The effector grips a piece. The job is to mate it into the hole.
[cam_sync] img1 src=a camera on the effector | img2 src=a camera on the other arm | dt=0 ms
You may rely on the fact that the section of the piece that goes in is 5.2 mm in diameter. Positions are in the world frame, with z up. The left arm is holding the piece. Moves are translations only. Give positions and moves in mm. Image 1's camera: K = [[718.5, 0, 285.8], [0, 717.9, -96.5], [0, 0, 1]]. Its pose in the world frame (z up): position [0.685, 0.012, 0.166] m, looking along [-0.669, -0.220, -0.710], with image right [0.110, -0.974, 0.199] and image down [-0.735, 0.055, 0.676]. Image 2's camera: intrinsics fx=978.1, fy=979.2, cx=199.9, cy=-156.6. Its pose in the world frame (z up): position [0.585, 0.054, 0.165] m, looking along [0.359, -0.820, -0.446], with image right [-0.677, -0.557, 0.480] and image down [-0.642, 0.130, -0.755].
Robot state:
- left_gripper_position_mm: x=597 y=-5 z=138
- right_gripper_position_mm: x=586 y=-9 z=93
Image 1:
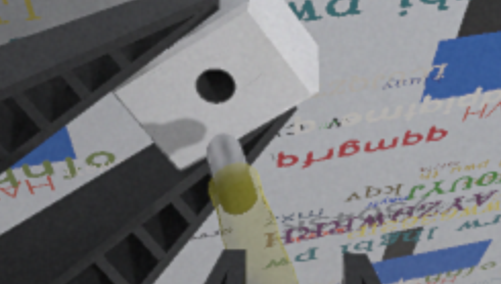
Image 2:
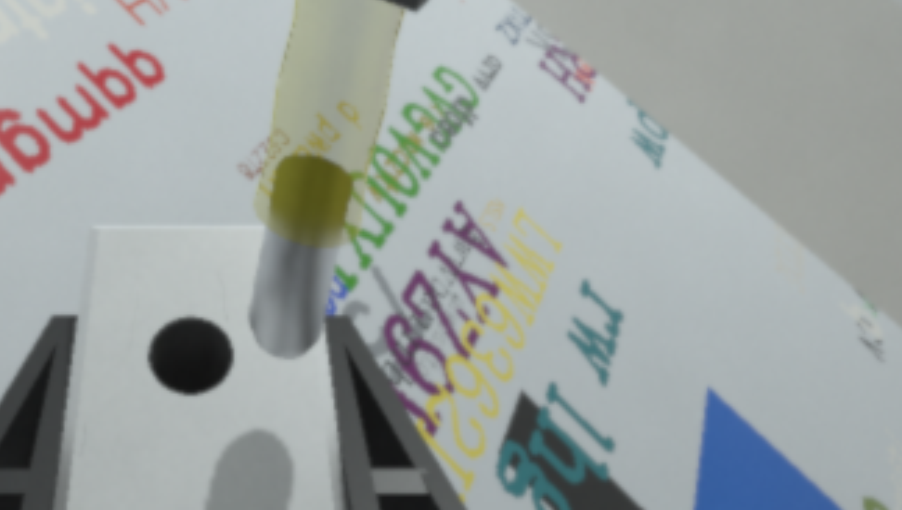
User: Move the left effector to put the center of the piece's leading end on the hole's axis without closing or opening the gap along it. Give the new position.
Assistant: x=603 y=-4 z=135
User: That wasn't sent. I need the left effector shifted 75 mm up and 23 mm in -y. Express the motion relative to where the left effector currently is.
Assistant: x=0 y=-23 z=75
